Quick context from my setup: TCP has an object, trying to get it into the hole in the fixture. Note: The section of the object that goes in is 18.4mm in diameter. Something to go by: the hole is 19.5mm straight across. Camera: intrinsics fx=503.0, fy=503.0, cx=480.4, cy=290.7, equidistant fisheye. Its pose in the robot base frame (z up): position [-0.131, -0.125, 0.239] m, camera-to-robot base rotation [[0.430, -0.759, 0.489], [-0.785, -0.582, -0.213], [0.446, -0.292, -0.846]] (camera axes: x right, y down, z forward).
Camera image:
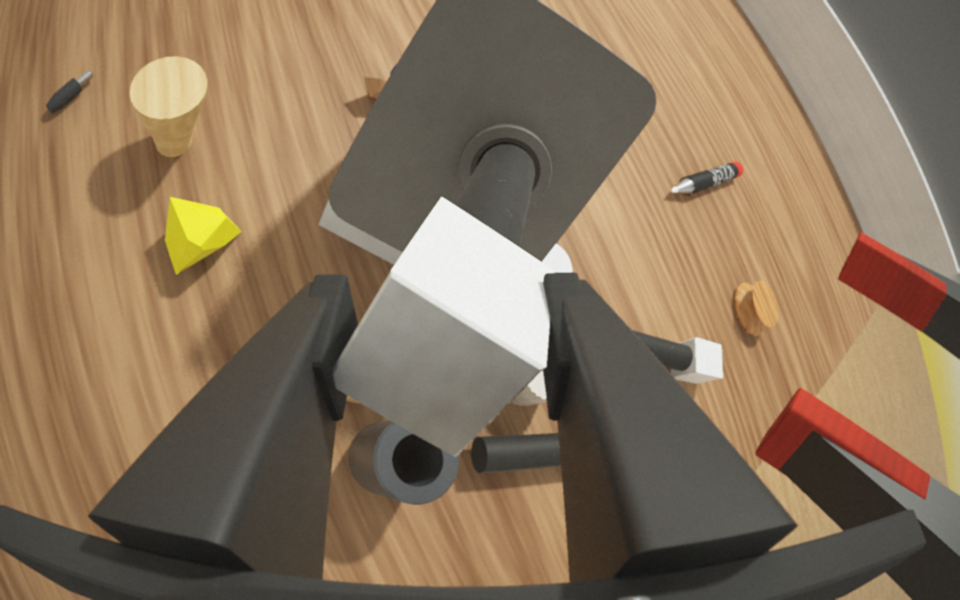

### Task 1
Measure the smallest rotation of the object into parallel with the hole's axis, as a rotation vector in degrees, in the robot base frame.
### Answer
[5, 5, 7]
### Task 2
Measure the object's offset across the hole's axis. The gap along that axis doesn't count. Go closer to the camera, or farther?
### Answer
Farther.
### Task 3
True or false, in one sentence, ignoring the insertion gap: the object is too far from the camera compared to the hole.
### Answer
False, it is not too far from the camera.
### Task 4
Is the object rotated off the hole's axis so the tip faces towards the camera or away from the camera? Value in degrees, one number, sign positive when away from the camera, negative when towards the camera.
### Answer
3.5
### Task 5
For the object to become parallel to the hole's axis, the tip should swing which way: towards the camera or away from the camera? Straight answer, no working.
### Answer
Towards
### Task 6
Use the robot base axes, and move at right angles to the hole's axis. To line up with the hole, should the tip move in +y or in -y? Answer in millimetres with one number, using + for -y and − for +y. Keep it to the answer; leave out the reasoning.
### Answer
0.4
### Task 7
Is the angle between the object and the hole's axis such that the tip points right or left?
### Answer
Right
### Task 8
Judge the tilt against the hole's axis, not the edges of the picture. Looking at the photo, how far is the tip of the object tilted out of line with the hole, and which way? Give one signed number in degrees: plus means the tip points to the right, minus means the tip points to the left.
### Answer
9.4°
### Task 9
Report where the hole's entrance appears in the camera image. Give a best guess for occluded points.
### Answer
[505, 171]
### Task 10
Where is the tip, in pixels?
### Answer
[507, 171]
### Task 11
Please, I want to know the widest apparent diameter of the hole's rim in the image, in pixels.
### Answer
58
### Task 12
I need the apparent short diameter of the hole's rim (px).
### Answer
55
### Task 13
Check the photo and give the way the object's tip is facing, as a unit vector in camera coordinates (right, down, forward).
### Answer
[0.15, -0.49, 0.86]
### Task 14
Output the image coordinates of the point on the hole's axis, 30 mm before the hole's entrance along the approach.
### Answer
[512, 203]
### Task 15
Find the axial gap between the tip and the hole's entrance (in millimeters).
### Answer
2.9
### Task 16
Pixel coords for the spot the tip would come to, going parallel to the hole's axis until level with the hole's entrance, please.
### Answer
[506, 168]
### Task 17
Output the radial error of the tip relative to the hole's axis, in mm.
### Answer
1.1
